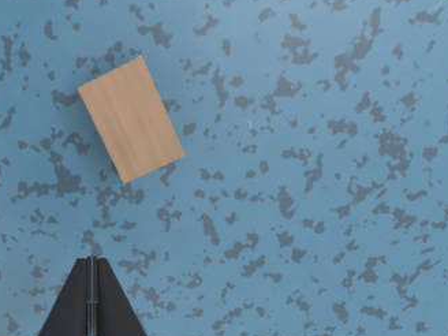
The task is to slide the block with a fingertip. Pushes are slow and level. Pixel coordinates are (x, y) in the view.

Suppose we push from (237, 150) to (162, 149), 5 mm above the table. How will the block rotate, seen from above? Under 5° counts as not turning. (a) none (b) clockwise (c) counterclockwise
b
